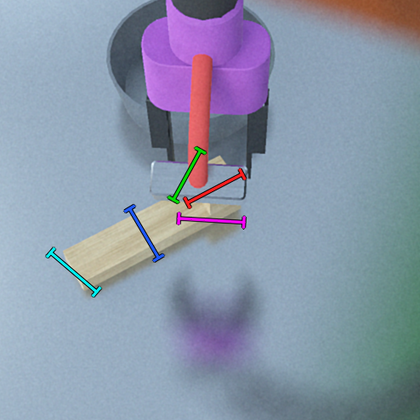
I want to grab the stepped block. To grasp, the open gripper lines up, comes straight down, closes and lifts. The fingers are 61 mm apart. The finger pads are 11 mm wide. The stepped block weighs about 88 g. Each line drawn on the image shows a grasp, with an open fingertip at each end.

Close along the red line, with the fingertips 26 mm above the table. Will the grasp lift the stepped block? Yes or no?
Yes
